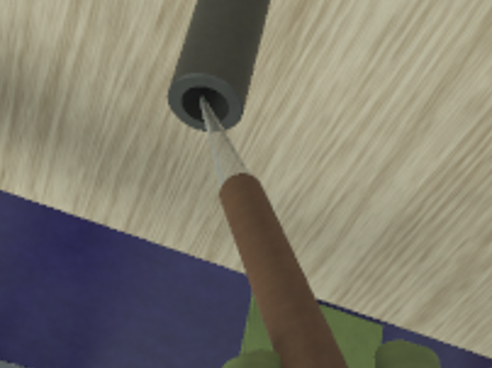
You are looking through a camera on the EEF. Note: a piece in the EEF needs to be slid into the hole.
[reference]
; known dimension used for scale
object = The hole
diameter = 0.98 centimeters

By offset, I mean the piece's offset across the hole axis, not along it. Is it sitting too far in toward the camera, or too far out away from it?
Too far in toward the camera
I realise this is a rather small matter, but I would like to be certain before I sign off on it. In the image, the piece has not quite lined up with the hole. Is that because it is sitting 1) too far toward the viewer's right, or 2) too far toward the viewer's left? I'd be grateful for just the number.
2
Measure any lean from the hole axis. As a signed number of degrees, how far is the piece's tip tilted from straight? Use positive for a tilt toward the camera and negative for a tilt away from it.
-30°
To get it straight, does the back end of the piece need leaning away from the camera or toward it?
Away from the camera
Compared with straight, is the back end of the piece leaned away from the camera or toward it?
Toward the camera
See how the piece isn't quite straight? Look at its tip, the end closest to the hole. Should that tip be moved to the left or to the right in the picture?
Right
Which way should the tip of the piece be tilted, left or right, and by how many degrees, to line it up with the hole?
Right, 11 degrees
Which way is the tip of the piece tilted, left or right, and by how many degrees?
Left, 11 degrees
